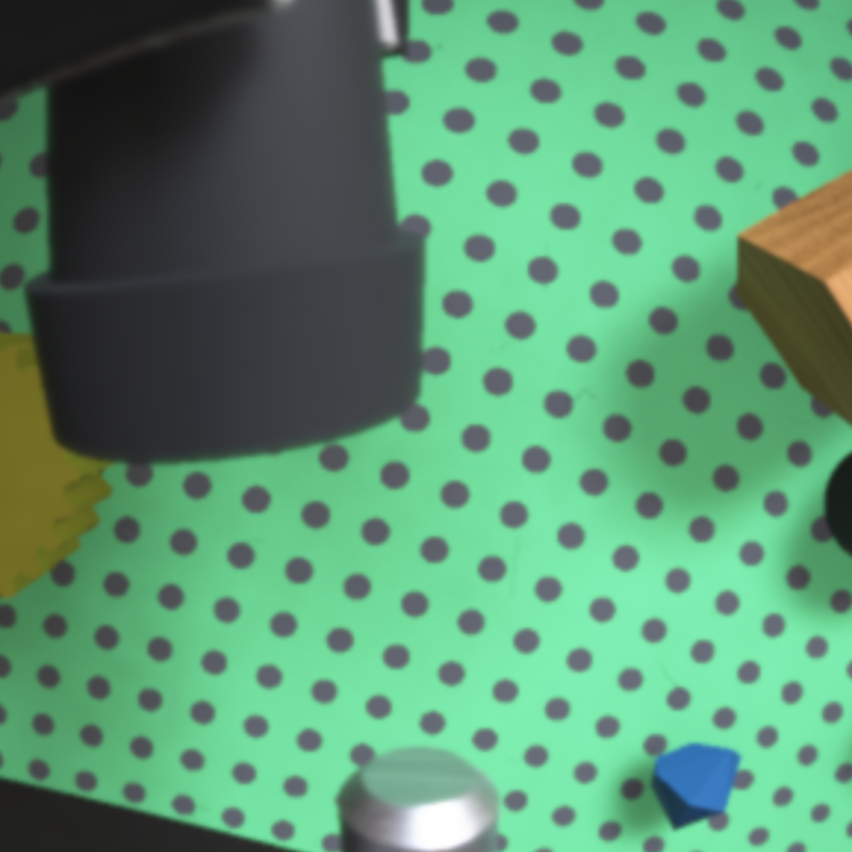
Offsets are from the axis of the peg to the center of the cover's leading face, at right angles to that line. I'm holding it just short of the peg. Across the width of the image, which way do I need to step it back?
To the right.
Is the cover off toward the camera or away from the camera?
away from the camera
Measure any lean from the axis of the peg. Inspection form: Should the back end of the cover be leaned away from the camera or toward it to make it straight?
The back end should be leaned 9.6° away from the camera.
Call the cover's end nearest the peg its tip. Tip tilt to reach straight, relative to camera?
9.6° toward the camera.
